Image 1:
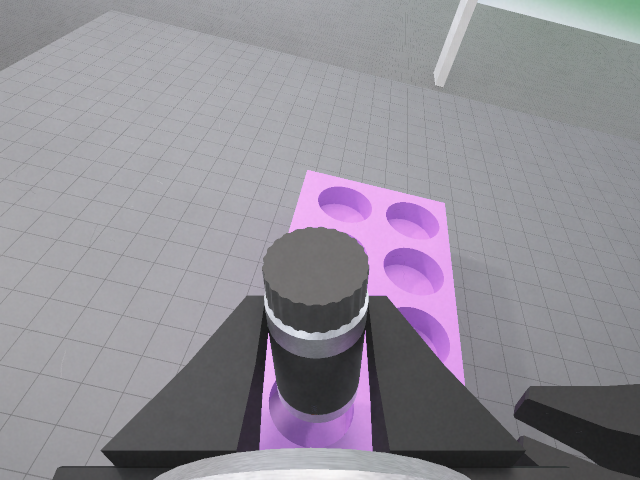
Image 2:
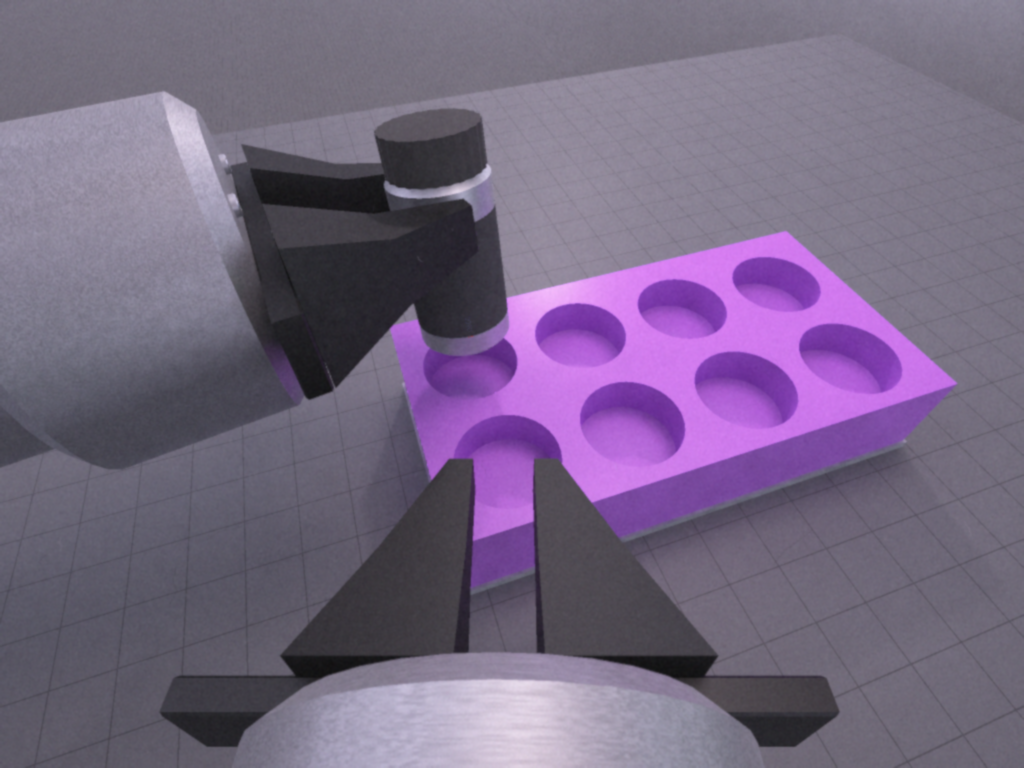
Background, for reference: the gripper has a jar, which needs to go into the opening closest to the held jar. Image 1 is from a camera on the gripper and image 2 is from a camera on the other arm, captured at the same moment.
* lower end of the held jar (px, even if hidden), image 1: [317, 385]
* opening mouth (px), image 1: [311, 402]
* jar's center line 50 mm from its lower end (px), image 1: [316, 303]
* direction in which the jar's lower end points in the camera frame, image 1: [0.00, 0.72, 0.69]
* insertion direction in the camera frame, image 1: [-0.19, 0.71, 0.68]
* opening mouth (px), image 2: [470, 362]
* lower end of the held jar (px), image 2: [466, 332]
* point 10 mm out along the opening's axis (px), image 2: [468, 343]
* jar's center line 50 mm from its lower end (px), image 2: [440, 190]
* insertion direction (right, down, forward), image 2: [0.02, 0.64, 0.77]
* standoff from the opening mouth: 15.2 mm
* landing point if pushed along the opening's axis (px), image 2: [470, 361]
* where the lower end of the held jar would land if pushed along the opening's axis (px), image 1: [311, 402]
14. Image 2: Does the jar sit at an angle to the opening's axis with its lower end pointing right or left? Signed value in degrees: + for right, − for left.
3
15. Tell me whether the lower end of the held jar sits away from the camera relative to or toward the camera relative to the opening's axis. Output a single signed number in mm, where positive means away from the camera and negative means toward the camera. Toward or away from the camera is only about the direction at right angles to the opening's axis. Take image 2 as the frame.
0.3
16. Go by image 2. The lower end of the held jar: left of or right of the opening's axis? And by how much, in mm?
left, 0.1 mm
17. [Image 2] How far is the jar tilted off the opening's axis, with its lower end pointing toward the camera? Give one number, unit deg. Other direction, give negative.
10
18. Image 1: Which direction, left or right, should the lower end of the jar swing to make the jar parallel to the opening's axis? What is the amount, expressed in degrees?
left, 10 degrees
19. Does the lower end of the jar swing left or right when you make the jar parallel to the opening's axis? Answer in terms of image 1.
left
